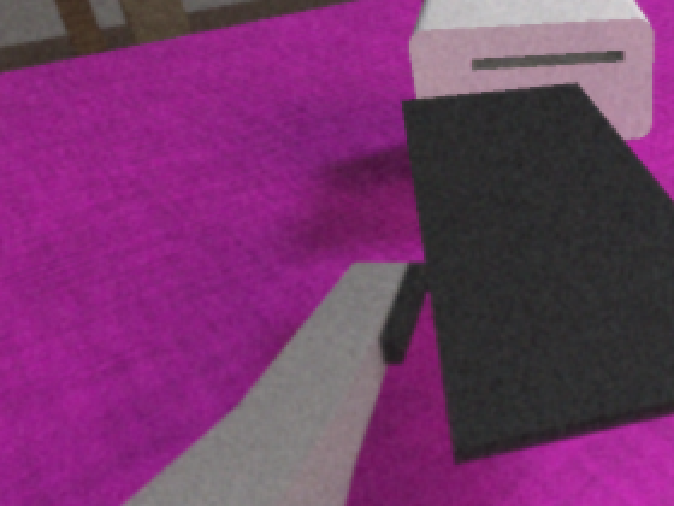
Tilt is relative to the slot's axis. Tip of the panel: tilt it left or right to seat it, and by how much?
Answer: Right by 9°
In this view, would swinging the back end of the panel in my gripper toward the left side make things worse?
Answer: No
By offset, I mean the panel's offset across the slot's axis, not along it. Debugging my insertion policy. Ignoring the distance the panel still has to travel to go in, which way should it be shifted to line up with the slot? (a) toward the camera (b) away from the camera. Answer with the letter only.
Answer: b
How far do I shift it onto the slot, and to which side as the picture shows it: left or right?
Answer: 13.3 mm to the right
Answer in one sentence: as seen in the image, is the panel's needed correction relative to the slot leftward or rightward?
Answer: Its needed correction is rightward.
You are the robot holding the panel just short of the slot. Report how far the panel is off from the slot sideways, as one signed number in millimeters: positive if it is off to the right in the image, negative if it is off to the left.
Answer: -13.3 mm
